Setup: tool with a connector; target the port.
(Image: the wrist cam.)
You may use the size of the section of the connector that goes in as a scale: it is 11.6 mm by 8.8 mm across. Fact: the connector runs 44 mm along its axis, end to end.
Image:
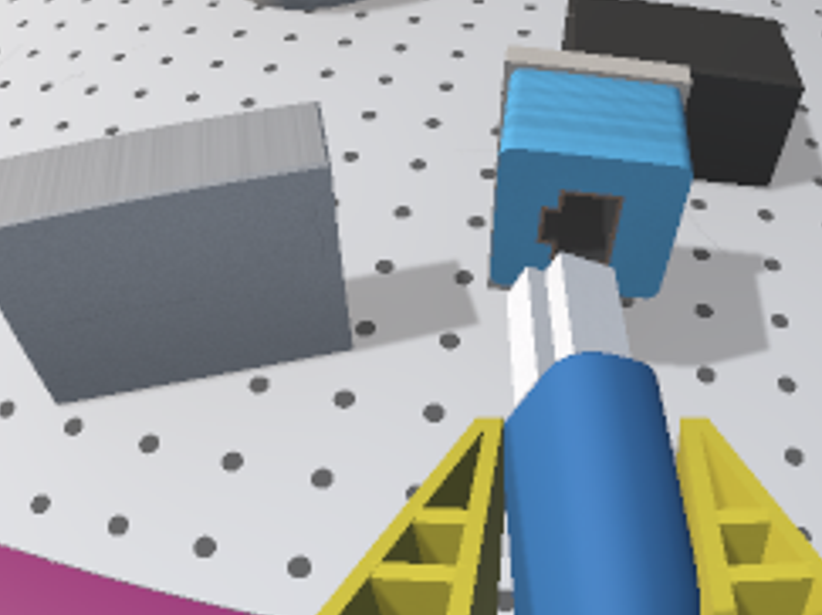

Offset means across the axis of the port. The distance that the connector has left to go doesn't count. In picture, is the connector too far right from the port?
No

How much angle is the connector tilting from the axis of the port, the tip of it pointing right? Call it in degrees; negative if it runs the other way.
-7

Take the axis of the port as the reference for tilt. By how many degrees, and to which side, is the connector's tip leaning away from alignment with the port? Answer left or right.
7 degrees, left

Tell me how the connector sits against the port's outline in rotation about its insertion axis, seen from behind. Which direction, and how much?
Clockwise, 22 degrees

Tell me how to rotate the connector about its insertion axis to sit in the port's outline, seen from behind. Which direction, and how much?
Counterclockwise, 22 degrees

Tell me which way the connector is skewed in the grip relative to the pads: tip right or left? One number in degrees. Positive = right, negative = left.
-7

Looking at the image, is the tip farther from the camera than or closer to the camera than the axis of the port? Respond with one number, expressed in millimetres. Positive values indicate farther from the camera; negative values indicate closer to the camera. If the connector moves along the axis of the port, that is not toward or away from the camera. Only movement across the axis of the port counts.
-10.9

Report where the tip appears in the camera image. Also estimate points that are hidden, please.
(561, 292)

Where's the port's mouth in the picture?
(585, 229)

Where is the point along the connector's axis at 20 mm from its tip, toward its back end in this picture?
(582, 447)

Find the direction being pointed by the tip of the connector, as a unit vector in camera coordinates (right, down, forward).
[-0.12, -0.73, 0.67]

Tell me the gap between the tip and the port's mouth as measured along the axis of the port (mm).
21.5

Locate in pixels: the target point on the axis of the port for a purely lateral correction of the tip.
(584, 353)

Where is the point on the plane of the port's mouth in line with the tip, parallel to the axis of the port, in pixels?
(565, 168)

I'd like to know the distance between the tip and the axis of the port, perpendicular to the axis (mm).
11.3

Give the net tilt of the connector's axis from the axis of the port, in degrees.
7
